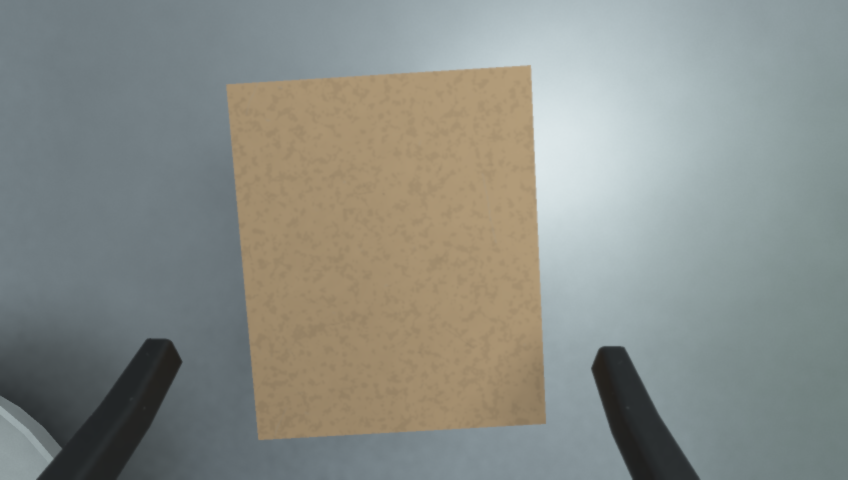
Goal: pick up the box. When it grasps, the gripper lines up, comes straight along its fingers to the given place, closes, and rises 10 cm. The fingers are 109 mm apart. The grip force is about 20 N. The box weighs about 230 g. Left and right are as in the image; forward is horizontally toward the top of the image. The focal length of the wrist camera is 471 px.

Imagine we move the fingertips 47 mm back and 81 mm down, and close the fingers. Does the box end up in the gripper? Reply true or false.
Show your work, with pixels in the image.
Open fingertips: [279, 399] and [526, 403]
Their height above the table: 33 mm
Way in: clear.
Between the pads: nothing. They close 12 mm to the side of it.
Answer: false
